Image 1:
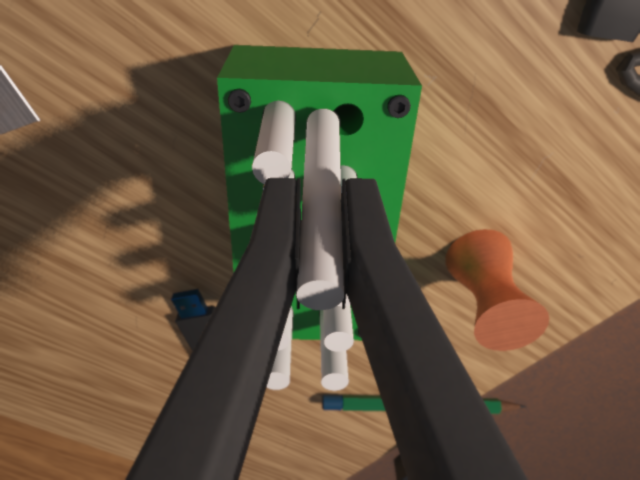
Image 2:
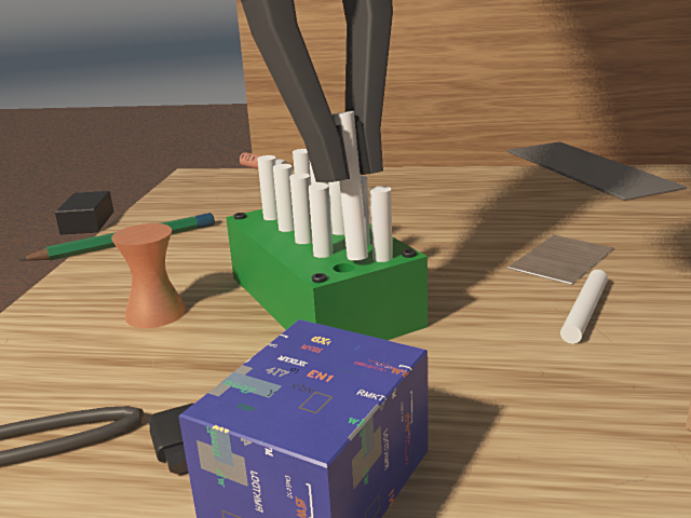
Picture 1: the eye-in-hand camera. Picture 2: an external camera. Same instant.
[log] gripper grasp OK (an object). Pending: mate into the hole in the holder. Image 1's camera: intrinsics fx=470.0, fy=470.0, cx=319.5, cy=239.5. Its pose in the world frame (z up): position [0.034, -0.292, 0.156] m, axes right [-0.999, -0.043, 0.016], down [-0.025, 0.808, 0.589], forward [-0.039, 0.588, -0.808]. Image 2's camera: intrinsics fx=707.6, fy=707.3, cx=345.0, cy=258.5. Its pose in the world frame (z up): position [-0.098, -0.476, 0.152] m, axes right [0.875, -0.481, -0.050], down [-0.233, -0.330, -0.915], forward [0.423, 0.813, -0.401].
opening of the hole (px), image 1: [347, 119]
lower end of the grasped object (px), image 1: [323, 123]
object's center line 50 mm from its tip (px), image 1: [320, 261]
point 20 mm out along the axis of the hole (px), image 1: [352, 151]
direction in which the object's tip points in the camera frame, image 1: [0.01, -0.70, 0.71]
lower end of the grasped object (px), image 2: [357, 257]
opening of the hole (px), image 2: [344, 267]
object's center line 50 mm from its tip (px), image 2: [345, 134]
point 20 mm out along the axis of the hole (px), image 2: [341, 221]
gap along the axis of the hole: 3.1 mm
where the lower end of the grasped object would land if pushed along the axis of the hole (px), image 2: [358, 264]
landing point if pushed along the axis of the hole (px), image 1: [322, 118]
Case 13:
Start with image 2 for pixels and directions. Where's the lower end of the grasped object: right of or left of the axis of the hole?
right
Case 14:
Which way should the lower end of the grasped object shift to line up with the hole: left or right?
left
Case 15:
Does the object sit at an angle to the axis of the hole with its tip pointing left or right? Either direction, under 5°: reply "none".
none
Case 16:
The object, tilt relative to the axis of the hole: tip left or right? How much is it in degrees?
right, 3.0°
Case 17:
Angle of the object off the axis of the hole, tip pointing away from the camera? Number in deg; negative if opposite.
-8.3
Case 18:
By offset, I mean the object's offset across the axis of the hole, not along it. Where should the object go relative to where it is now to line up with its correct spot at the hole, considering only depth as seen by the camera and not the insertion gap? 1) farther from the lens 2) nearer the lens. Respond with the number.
2
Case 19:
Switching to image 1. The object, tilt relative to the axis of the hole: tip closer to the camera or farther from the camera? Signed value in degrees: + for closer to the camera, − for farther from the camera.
8.4
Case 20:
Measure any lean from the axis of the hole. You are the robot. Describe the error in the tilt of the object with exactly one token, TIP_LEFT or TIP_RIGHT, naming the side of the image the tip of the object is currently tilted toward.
TIP_RIGHT
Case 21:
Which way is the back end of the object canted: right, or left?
It's canted left.
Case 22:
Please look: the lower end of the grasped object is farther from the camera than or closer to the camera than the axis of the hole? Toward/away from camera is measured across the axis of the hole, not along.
closer
